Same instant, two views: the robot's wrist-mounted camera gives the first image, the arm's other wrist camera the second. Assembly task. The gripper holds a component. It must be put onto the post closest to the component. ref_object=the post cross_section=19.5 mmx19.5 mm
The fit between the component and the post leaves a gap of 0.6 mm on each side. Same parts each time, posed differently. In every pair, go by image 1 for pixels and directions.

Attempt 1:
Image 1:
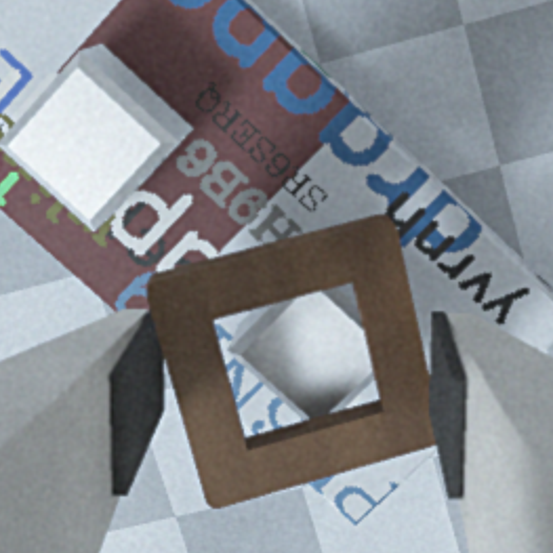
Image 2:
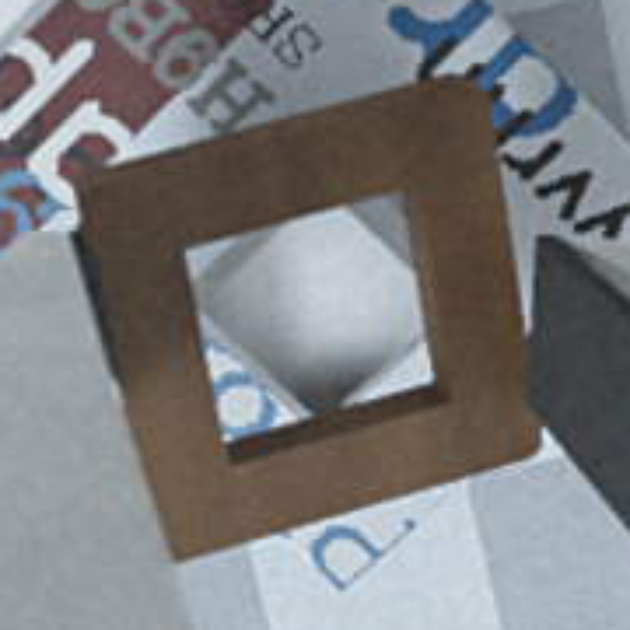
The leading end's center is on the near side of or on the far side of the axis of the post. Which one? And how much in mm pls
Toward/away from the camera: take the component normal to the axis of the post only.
near side, 1.3 mm
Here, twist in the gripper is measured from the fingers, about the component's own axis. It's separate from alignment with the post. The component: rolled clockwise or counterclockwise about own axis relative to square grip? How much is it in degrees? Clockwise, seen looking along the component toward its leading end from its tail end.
counterclockwise, 13°
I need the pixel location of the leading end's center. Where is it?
(297, 355)

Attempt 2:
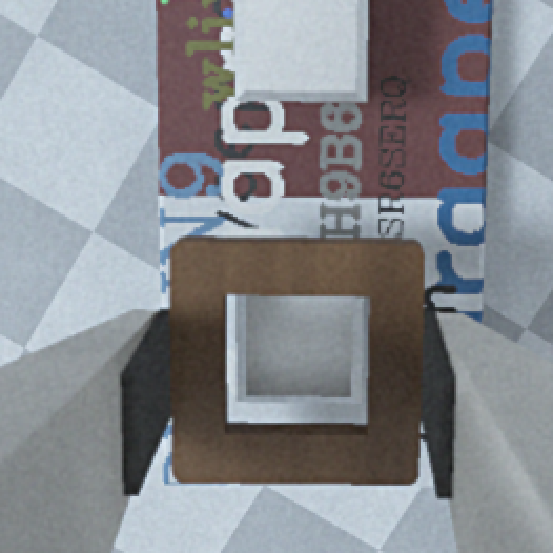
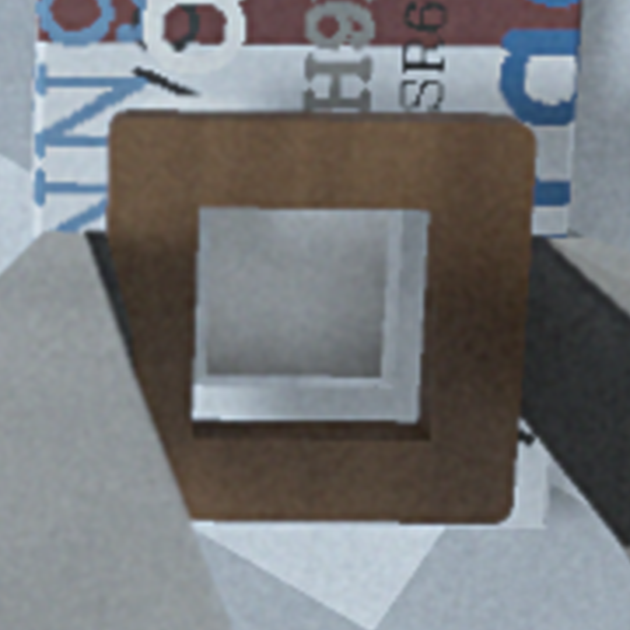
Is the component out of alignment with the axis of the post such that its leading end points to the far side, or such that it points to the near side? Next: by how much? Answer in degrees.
0°
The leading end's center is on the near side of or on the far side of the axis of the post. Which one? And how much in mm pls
0.0 mm
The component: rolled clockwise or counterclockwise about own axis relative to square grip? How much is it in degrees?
0°
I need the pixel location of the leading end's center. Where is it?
(297, 356)

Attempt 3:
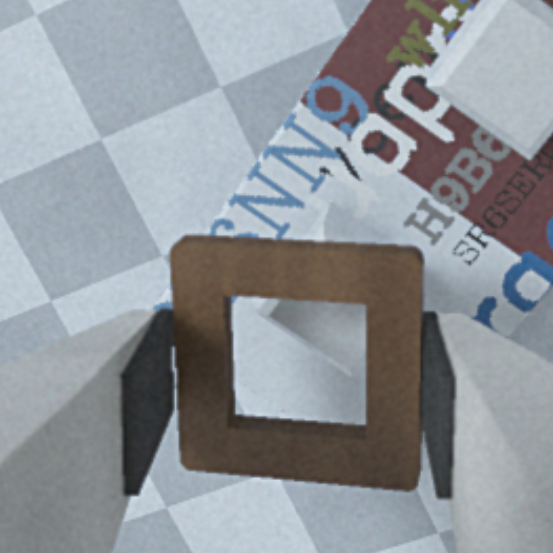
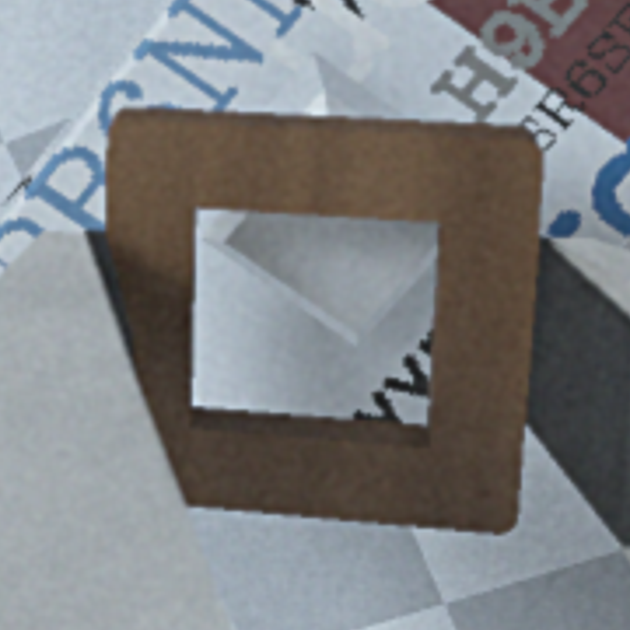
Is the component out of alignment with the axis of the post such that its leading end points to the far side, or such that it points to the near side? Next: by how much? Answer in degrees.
far side, 2°
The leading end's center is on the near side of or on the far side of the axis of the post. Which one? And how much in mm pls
far side, 2.4 mm
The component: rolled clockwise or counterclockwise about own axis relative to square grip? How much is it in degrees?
counterclockwise, 1°
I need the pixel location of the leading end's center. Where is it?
(301, 355)
